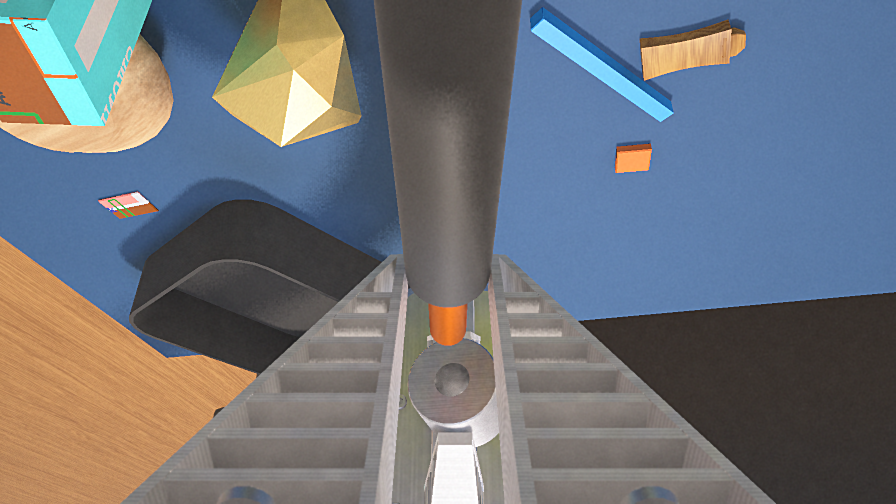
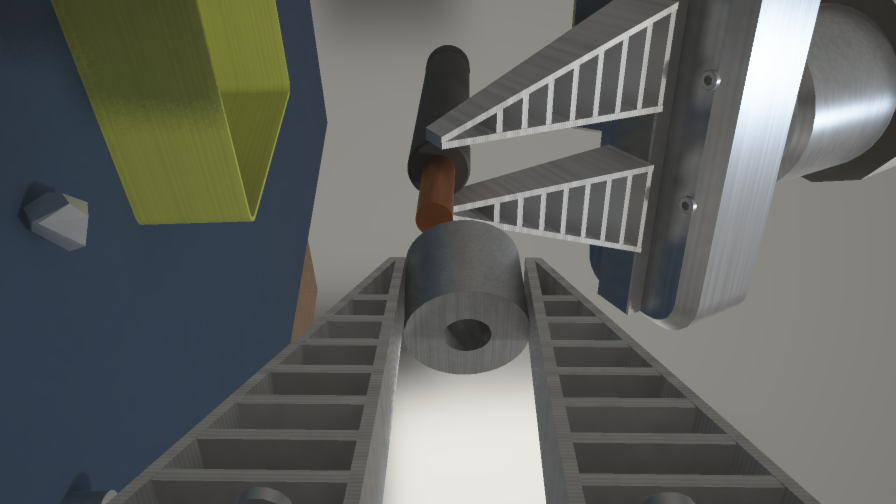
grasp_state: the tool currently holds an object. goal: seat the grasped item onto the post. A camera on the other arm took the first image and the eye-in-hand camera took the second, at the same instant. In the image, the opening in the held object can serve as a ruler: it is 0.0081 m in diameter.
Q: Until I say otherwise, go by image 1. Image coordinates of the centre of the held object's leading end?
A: [452, 379]
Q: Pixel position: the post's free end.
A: [447, 328]
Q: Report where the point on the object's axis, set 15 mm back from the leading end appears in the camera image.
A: [465, 402]
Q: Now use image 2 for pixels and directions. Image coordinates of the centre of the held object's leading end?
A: [462, 262]
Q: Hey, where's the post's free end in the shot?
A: [434, 219]
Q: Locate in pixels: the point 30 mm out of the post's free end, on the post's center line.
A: [426, 300]
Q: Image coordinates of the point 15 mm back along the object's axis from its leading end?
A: [466, 323]
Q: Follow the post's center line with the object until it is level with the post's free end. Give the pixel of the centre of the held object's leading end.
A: [462, 224]
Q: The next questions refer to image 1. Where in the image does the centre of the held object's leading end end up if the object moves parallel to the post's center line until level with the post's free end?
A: [452, 354]
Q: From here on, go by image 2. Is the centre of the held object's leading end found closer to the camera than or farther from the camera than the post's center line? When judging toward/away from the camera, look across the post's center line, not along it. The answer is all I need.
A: Farther
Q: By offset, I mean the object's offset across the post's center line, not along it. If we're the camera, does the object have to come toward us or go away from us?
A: toward us
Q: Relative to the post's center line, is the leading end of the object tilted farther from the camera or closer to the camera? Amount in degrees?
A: Closer, 12.8°
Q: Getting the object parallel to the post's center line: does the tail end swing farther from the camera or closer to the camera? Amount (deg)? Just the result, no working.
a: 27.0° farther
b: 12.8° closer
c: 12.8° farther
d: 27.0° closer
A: b
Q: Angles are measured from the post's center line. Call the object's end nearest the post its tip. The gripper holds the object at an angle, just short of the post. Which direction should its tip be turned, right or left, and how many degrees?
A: Right, 3.6 degrees
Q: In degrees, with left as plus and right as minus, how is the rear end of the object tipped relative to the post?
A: -3.6°
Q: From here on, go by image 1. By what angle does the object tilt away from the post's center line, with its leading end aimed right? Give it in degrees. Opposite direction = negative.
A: -12.9
